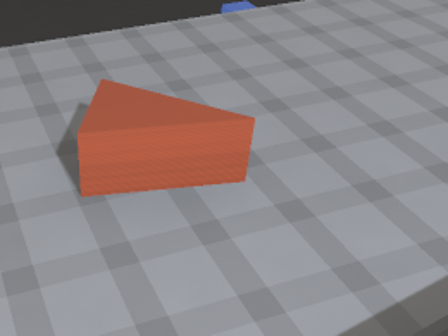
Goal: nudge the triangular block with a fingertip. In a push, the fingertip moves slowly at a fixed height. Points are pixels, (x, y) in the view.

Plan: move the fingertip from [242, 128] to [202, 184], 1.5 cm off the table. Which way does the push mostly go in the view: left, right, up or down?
down

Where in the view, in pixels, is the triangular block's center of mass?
[142, 140]

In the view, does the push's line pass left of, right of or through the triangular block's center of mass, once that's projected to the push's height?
Right of it

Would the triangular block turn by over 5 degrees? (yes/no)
yes
